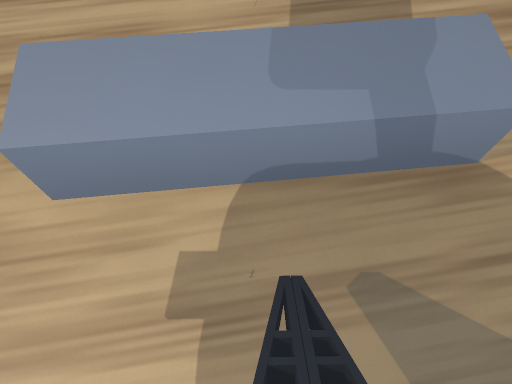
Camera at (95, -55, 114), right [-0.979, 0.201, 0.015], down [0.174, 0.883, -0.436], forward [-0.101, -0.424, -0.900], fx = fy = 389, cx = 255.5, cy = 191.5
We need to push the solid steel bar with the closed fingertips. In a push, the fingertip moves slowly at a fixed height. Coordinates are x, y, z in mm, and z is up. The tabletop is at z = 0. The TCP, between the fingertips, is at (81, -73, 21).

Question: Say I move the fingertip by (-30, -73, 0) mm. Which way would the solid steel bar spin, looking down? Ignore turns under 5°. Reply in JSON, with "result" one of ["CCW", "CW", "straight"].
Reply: {"result": "CCW"}
